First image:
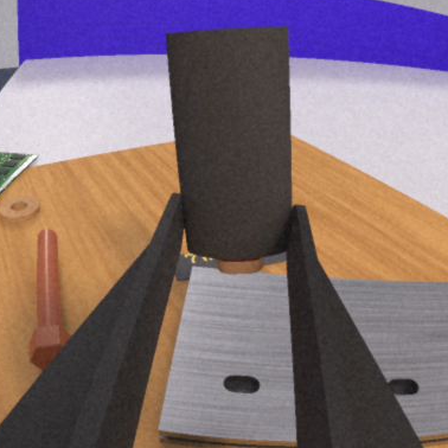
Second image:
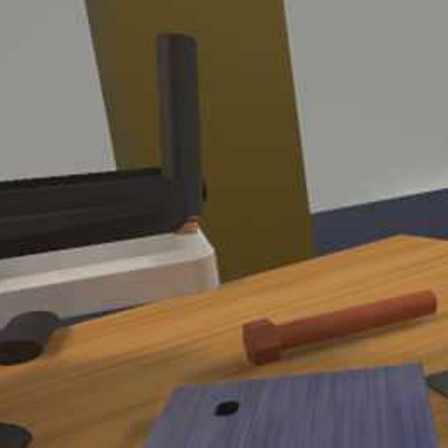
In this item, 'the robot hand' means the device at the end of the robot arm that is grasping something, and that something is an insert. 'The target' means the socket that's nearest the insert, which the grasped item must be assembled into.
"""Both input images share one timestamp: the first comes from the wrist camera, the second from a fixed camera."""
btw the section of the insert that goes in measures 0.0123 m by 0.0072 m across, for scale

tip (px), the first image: [240, 266]
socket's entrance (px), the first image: [241, 384]
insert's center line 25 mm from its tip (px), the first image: [234, 174]
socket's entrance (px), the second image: [226, 408]
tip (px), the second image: [184, 233]
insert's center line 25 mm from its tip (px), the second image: [181, 152]
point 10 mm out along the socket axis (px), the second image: [222, 380]
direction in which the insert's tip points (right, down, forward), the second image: [0.02, 0.98, 0.18]
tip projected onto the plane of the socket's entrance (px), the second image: [214, 404]
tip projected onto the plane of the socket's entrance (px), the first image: [226, 394]

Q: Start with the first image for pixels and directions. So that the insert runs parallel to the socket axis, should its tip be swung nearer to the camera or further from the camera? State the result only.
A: further

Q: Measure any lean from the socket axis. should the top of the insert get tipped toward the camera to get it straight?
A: yes

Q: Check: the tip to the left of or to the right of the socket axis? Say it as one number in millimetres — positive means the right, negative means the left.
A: -4.8

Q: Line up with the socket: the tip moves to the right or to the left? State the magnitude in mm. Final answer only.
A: 4.8 mm right

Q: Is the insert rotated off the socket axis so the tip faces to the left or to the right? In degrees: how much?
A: 9° right

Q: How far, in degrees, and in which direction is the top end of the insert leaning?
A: 9° to the left

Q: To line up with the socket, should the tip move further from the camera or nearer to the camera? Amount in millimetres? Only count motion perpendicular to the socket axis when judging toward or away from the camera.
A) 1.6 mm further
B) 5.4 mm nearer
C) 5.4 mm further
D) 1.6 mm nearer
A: C

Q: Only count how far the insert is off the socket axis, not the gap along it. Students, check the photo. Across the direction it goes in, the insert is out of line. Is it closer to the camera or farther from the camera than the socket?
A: Closer

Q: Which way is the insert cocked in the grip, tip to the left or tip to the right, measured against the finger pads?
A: right

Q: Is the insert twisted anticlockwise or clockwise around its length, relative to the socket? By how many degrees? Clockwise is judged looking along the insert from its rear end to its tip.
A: 0°

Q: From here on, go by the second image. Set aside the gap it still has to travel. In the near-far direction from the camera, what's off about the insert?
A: It's too far from the camera.

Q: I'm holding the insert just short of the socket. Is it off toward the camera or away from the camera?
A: It's off away from the camera.
